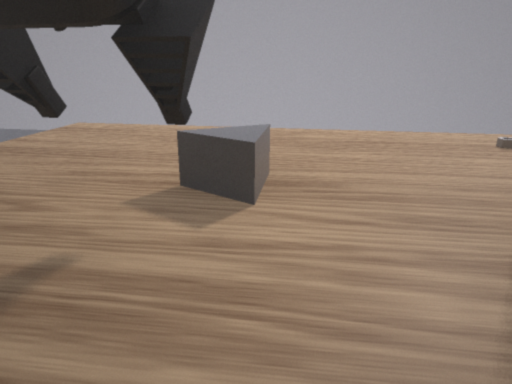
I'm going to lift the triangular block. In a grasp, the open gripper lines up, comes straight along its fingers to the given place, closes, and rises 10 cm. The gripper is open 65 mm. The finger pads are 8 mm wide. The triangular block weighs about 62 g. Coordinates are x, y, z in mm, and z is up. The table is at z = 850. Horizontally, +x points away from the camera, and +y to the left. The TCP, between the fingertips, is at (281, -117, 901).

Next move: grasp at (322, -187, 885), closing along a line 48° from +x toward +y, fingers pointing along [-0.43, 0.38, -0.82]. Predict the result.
It slips out of the fingers as they lift.
